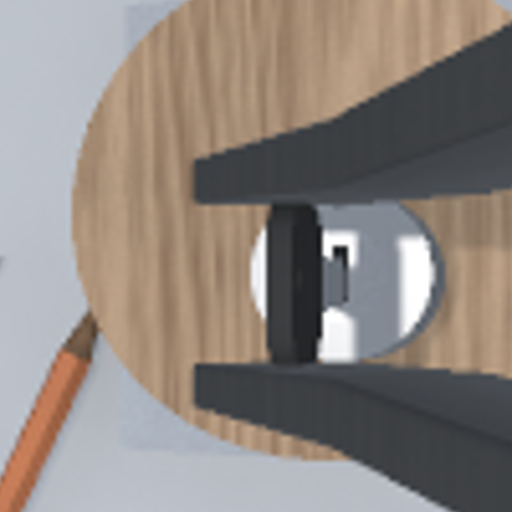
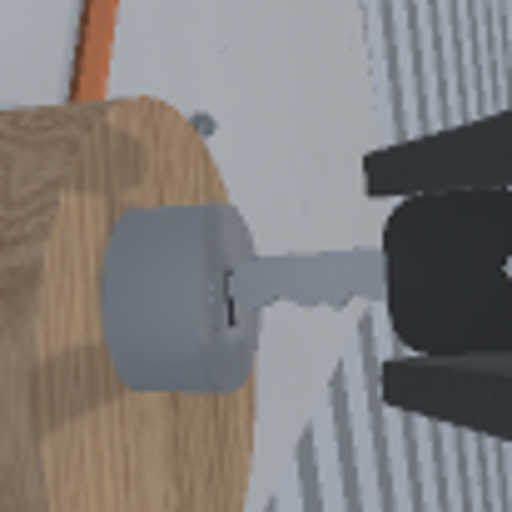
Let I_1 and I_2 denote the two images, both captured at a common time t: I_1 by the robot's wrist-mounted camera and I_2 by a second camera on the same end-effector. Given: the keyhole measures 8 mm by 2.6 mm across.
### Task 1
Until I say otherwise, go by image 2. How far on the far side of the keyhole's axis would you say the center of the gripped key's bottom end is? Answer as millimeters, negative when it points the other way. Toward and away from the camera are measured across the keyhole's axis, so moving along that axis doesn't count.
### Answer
0
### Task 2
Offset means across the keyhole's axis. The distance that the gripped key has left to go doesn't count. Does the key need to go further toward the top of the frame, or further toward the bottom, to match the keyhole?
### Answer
Further toward the bottom
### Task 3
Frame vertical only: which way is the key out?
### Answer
Toward the top
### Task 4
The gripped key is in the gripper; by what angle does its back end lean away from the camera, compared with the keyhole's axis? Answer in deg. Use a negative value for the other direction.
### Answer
-2
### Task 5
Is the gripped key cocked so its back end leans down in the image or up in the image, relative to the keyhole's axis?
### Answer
Up
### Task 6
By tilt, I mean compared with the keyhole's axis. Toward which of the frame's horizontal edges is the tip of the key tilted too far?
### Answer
Toward the bottom edge
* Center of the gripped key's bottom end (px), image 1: x=338, y=283
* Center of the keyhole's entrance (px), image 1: x=338, y=273
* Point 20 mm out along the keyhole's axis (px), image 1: x=308, y=268
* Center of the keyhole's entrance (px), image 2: x=230, y=297
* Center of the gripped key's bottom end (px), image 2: x=231, y=287
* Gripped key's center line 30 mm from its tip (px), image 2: x=456, y=272
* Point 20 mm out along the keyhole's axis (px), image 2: x=378, y=293
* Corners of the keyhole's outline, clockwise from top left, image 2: x=225, y=268, x=231, y=267, x=235, y=326, x=228, y=328
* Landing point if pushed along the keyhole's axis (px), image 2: x=229, y=287
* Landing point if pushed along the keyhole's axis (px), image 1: x=338, y=283
